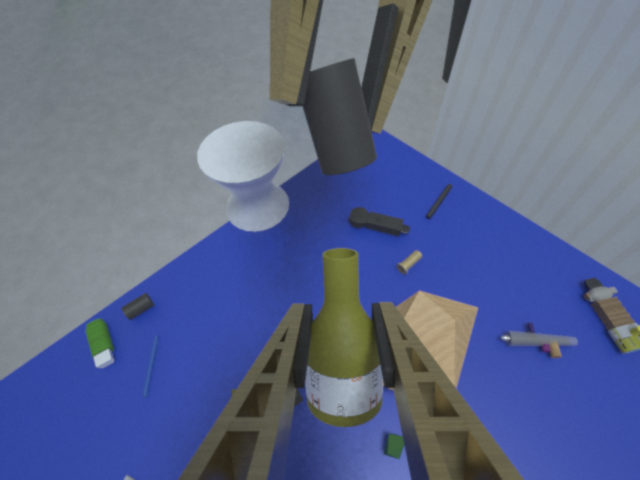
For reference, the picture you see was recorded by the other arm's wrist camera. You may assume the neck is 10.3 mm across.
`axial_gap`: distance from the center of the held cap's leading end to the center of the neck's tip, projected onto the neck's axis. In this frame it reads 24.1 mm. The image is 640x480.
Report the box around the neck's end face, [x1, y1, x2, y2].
[322, 247, 358, 259]

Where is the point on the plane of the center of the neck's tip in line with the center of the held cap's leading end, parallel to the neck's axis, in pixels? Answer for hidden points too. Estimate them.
(350, 248)

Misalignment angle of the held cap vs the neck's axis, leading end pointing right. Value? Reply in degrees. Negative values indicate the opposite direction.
14

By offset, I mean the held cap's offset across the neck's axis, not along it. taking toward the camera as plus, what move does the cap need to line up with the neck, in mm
+4.0 mm

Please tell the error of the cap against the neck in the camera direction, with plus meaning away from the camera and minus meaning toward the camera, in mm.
+4.0 mm

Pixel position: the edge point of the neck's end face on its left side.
(322, 253)

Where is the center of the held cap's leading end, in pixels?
(349, 165)

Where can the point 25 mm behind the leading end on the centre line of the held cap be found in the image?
(324, 69)

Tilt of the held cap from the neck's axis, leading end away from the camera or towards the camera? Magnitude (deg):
away, 8 degrees

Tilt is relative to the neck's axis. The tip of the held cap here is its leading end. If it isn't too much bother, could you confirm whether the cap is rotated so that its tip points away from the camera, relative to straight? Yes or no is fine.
Yes

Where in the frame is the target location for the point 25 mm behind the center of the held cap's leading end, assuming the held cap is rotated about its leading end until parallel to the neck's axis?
(347, 66)

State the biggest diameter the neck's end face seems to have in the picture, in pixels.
36 px

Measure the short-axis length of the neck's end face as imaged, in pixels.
11 px

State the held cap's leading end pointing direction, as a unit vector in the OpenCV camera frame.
[0.28, 0.88, 0.38]

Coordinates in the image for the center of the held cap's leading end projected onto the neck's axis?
(337, 167)

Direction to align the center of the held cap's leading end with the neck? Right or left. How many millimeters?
left, 3.1 mm

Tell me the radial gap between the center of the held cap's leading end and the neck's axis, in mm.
5.1 mm
